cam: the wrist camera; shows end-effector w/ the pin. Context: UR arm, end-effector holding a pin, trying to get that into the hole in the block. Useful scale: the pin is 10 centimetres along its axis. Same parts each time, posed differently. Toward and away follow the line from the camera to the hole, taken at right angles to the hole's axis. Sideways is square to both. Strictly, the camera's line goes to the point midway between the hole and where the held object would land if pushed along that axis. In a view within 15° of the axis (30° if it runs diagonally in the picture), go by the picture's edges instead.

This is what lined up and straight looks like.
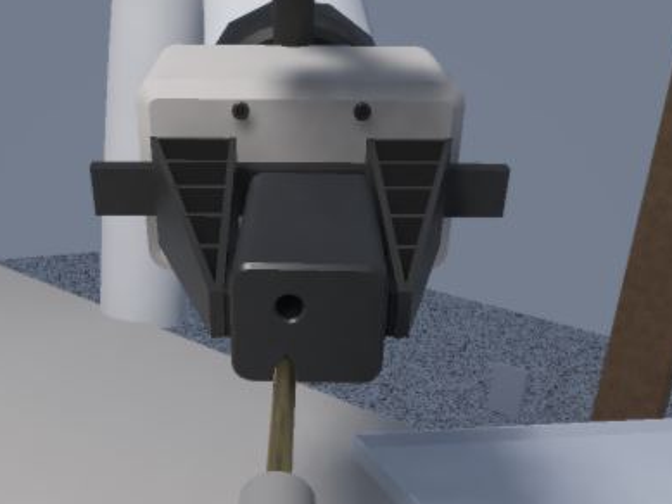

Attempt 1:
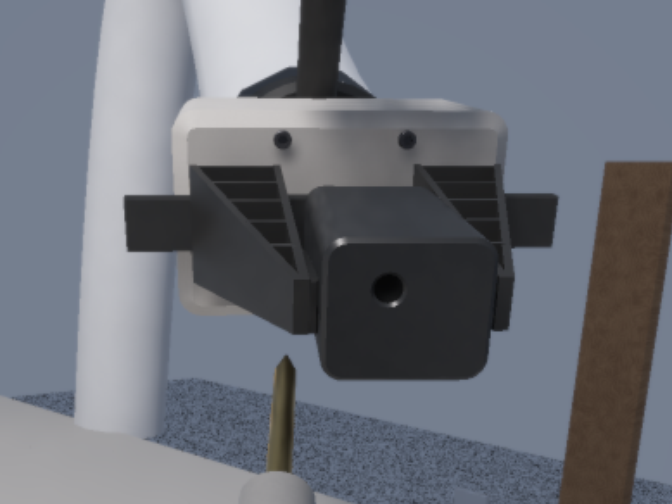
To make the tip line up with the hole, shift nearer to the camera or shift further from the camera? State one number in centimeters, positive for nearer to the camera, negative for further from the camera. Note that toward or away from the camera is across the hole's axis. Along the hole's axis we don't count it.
0.54
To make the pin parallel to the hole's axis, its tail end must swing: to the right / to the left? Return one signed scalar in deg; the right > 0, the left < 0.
7
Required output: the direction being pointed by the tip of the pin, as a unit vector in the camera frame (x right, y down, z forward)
[0.02, -0.53, 0.85]
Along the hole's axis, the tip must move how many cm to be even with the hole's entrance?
0.28 cm

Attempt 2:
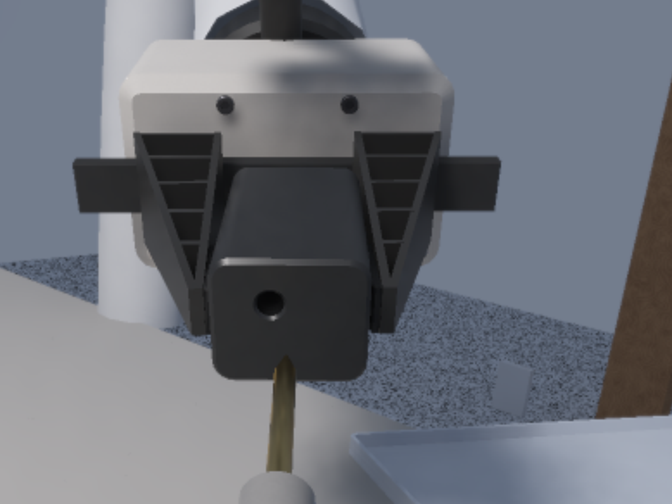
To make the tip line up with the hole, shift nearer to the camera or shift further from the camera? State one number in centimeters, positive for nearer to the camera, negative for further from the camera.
0.22
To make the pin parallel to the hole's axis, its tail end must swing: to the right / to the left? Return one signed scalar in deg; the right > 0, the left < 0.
0
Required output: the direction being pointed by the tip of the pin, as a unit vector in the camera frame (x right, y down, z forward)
[0.02, -0.53, 0.85]
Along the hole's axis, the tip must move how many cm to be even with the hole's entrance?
1.48 cm

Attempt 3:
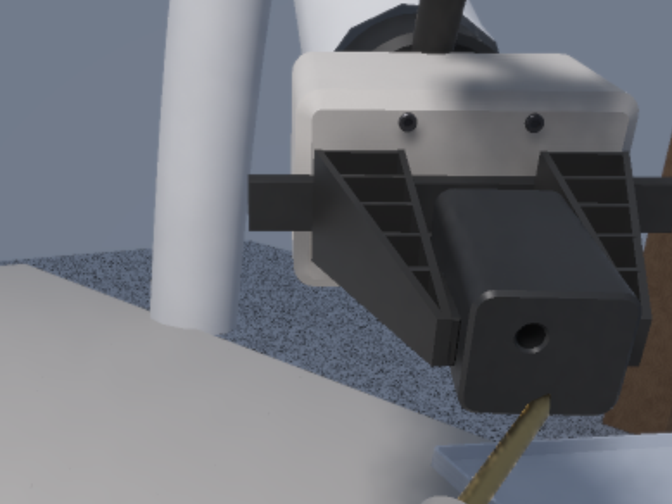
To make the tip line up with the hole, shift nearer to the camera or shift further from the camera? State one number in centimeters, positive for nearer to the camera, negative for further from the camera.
0.00
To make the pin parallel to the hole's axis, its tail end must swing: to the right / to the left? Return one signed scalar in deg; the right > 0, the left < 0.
27
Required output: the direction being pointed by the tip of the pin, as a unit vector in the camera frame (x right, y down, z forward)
[0.55, -0.44, 0.71]
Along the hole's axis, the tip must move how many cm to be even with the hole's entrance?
1.83 cm

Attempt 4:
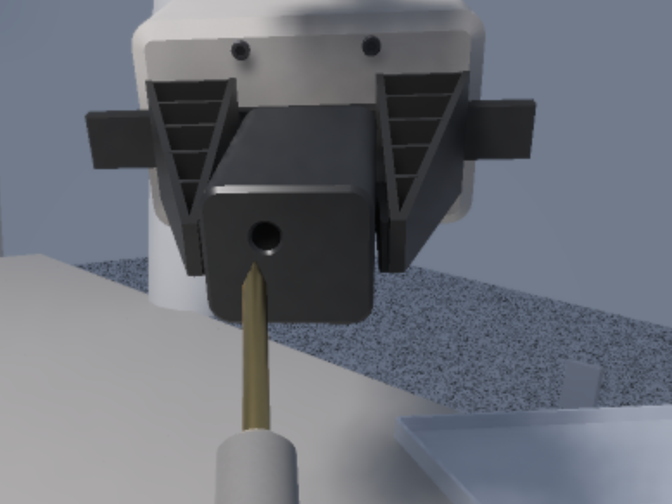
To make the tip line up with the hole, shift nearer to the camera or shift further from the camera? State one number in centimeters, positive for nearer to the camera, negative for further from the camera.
-0.13
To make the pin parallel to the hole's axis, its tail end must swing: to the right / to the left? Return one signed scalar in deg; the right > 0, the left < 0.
-12
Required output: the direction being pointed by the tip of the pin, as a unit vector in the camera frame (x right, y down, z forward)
[-0.04, -0.74, 0.67]
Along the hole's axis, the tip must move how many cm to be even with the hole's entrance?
1.38 cm

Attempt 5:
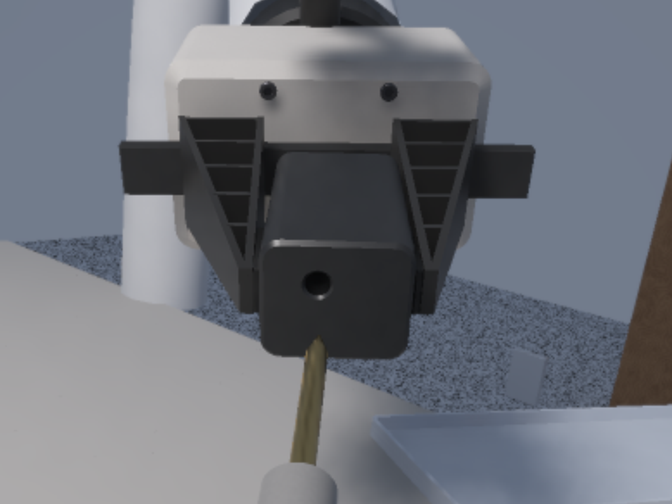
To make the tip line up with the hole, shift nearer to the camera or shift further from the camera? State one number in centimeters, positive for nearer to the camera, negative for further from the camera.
-0.21
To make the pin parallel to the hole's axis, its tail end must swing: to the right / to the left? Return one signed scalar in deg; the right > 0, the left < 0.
3
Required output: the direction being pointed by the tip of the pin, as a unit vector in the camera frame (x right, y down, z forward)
[0.09, -0.58, 0.81]
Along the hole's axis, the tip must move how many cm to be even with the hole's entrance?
2.40 cm

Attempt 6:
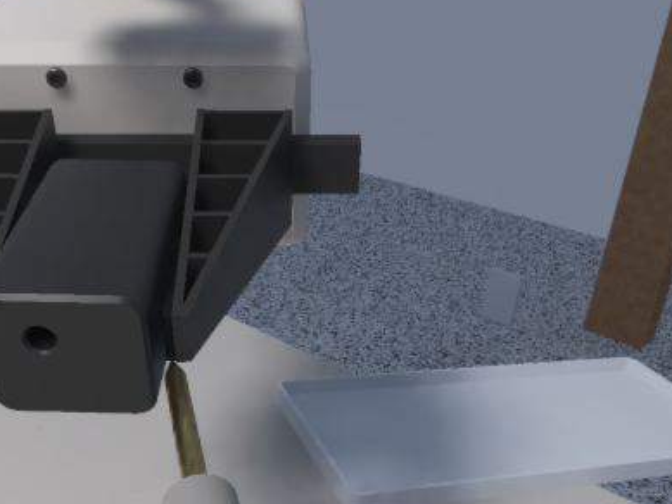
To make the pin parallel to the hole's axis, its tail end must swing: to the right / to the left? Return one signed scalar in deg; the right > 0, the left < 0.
-10
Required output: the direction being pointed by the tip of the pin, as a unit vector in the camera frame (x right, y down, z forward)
[-0.22, -0.52, 0.83]
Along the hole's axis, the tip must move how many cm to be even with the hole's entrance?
0.24 cm

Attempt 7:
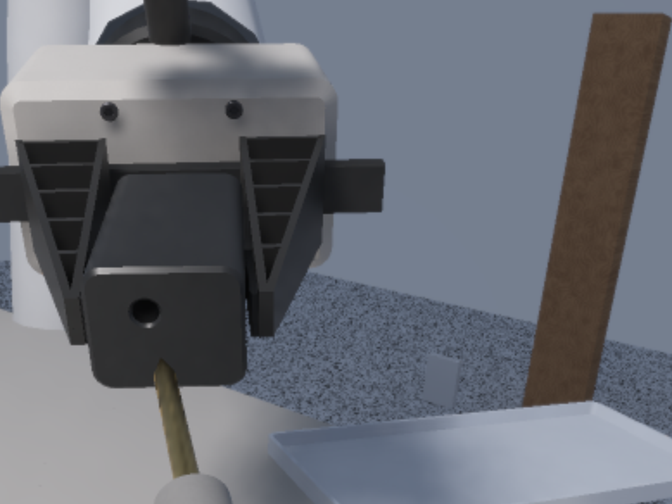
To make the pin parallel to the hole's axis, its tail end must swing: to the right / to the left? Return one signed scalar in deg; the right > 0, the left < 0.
-10
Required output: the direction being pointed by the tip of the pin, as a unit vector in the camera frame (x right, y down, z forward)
[-0.24, -0.52, 0.82]
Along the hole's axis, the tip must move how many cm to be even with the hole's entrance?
1.72 cm
